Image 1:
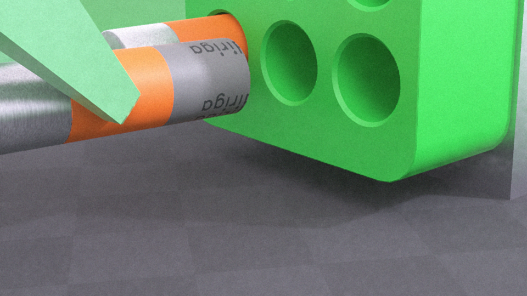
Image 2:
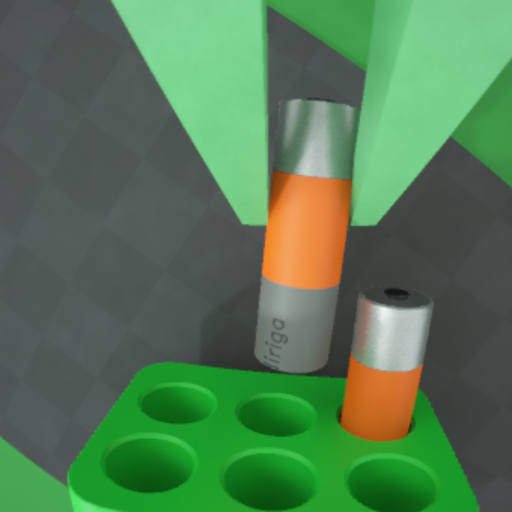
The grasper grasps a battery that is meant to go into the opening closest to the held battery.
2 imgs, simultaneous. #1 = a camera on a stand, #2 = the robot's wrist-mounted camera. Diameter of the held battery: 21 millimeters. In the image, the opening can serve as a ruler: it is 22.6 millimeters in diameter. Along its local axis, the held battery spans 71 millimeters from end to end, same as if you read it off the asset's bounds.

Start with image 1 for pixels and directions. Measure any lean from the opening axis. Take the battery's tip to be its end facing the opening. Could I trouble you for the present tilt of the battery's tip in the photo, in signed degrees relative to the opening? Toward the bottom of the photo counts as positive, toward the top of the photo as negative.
+2°
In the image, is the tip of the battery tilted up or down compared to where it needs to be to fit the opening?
down
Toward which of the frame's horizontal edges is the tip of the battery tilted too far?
Toward the bottom edge
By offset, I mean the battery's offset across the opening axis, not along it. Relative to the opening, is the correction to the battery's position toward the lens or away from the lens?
Toward the lens
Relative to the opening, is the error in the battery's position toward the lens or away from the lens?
Away from the lens
